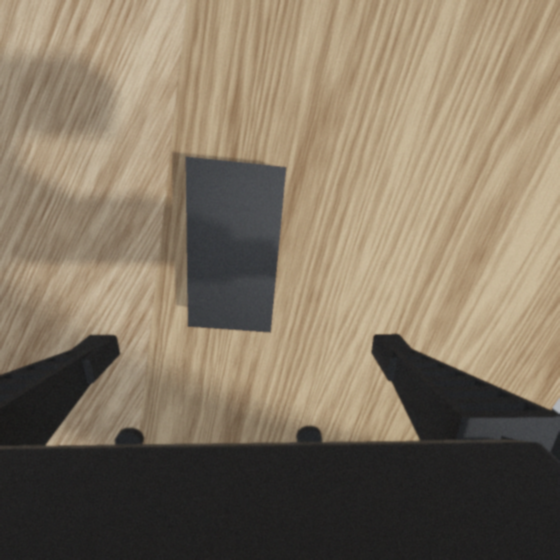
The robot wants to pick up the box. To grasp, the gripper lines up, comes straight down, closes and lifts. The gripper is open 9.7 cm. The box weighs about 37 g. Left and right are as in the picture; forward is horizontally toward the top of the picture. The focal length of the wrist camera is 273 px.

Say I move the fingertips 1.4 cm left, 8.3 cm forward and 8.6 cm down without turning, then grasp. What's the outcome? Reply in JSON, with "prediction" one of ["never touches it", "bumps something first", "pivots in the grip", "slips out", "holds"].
{"prediction": "never touches it"}

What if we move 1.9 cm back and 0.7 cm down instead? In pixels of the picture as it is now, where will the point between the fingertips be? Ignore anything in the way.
(250, 375)

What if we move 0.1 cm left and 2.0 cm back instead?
(247, 387)

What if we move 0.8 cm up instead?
(245, 355)

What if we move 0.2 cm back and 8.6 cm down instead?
(258, 280)

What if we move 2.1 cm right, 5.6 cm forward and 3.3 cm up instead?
(321, 191)

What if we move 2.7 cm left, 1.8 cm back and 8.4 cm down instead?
(219, 302)

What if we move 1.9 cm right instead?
(295, 343)
